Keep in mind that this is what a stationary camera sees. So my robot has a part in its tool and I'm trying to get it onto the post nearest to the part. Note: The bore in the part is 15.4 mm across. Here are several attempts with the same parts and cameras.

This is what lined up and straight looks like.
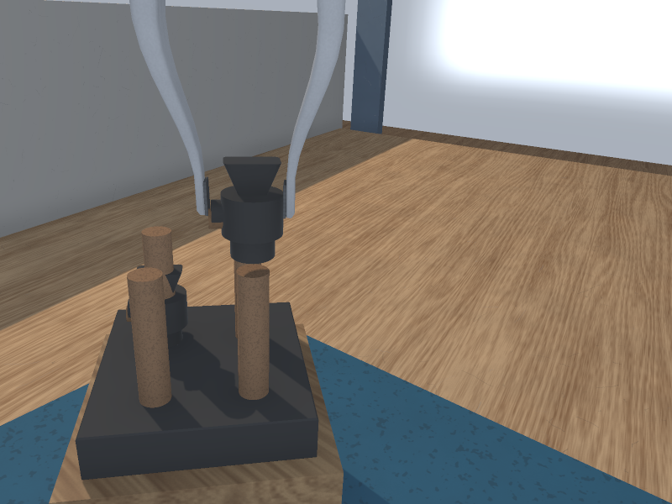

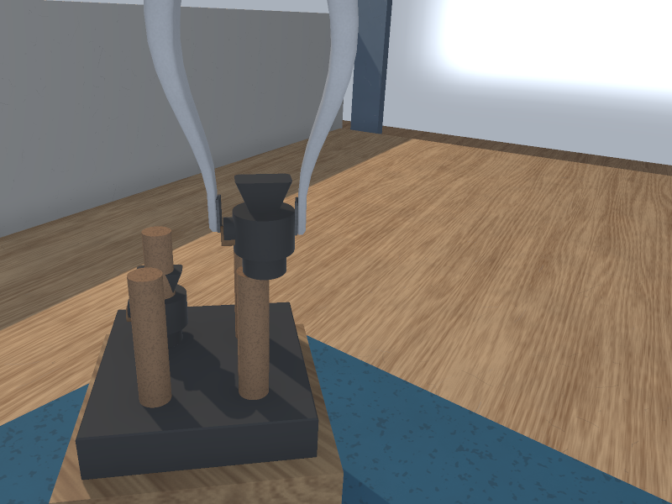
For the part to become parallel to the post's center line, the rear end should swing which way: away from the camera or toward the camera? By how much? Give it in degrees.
Away, 1°

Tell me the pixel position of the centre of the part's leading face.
[264, 270]

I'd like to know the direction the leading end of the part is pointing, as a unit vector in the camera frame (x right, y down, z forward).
[-0.04, 0.91, 0.41]
